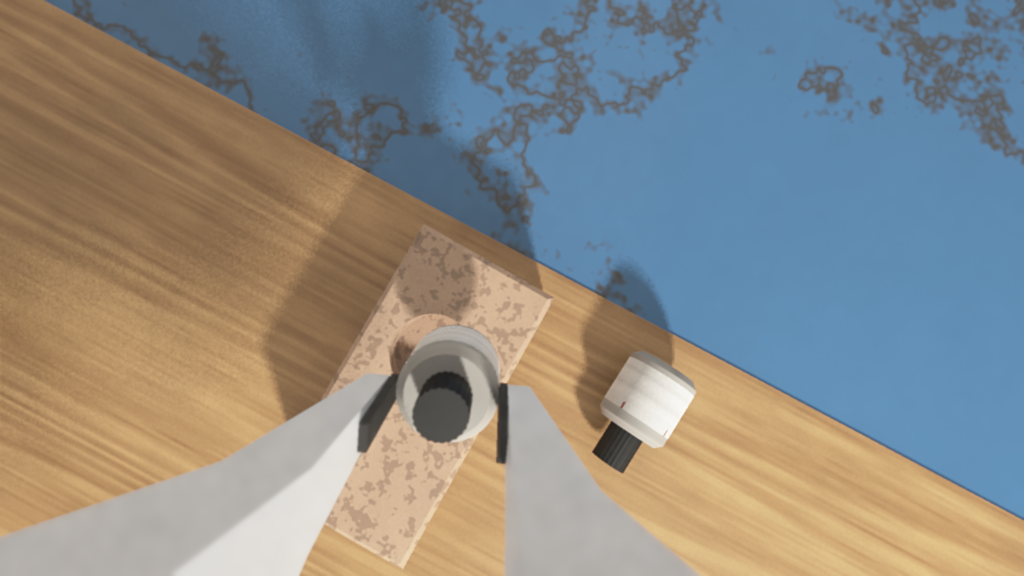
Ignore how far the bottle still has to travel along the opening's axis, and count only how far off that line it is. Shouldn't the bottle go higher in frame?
Yes
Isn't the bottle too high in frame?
No
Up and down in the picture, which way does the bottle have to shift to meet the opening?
Up
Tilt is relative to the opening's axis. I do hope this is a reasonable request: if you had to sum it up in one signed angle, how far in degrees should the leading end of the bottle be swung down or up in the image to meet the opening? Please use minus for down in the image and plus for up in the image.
-12°
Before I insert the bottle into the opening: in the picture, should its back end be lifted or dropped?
Lifted
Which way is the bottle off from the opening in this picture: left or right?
right
